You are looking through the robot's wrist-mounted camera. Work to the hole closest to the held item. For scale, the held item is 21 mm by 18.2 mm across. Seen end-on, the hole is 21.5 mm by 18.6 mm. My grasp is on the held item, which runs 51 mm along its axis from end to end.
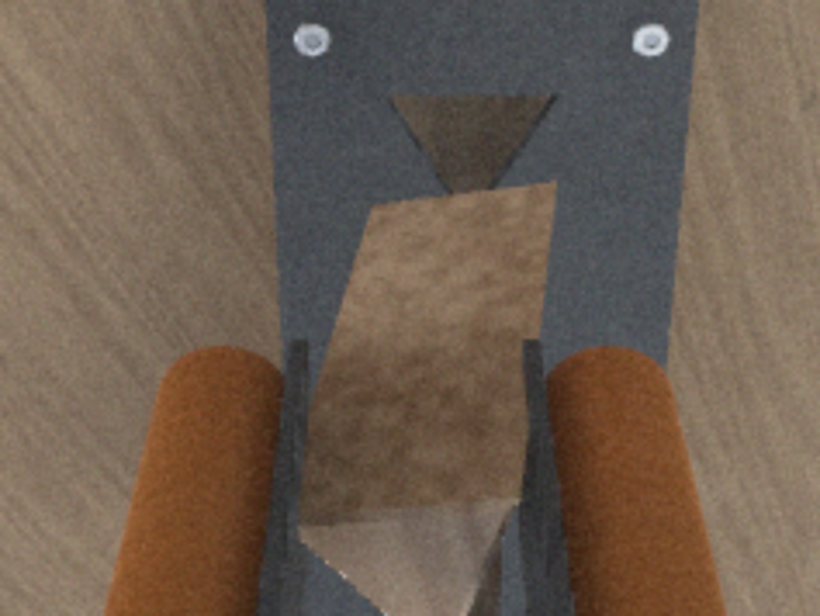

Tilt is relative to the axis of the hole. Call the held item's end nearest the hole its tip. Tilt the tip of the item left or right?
Left
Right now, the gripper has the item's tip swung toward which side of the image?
Right
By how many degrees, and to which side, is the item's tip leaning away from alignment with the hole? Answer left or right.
8 degrees, right
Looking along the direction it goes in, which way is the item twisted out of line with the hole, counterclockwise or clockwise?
It's twisted 13° counterclockwise out of line.
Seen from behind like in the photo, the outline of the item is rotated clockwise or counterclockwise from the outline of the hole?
counterclockwise
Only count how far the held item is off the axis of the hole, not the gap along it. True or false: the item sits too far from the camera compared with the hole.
True
